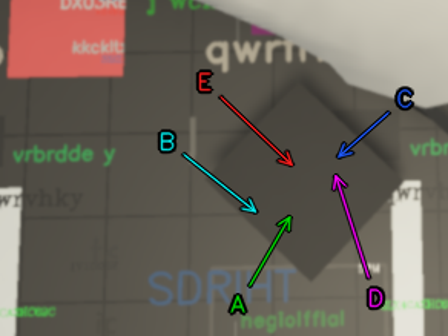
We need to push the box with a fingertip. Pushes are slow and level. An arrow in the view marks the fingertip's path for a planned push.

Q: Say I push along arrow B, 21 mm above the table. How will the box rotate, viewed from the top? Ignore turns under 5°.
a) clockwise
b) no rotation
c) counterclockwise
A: c
